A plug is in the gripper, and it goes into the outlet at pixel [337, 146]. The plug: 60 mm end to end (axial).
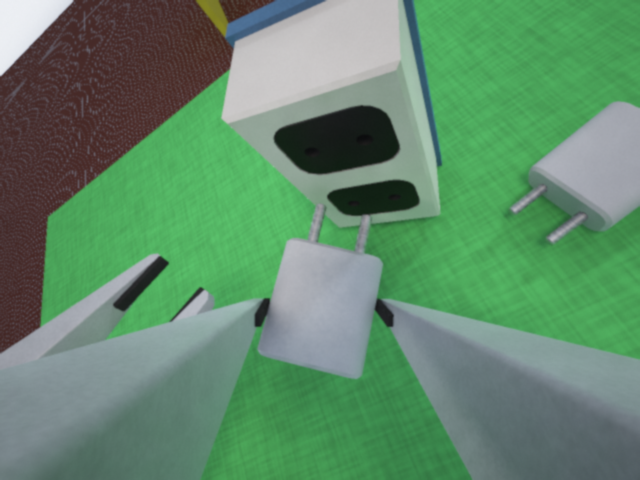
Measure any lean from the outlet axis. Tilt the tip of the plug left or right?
Left
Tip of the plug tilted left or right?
Right
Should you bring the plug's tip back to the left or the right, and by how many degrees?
The left, 11°
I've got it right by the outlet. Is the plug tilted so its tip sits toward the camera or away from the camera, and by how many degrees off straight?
Tip toward the camera, 3°
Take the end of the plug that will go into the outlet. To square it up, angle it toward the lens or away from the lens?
Away from the lens
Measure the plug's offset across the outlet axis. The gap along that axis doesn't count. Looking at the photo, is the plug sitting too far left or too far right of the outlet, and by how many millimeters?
Too far right, 3.2 mm
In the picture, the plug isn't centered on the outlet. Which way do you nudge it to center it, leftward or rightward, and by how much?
Leftward, 3.2 mm
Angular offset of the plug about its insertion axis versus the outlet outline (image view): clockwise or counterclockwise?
clockwise
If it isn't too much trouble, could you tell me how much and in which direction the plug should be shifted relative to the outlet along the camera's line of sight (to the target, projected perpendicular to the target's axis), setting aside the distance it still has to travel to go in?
27.4 mm toward the camera
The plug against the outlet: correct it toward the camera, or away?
toward the camera
